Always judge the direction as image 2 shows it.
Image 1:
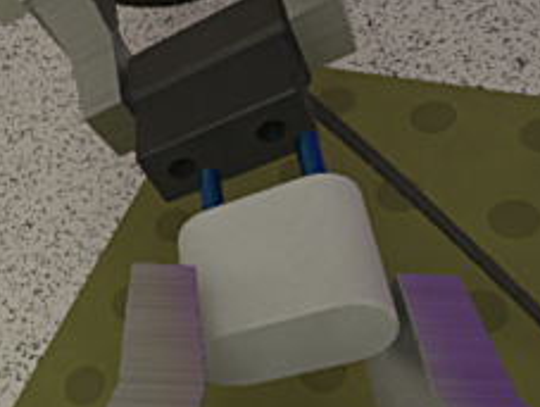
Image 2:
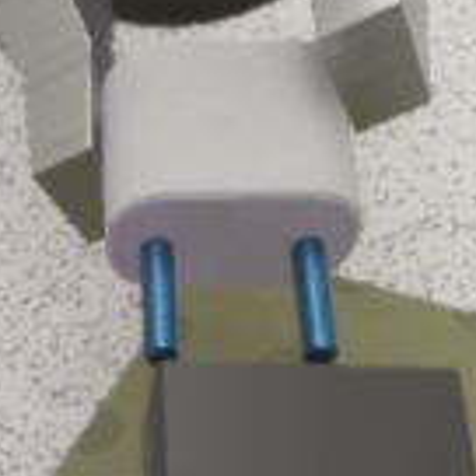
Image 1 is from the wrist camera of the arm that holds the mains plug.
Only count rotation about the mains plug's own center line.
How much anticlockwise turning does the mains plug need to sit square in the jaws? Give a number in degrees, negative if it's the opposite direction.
31
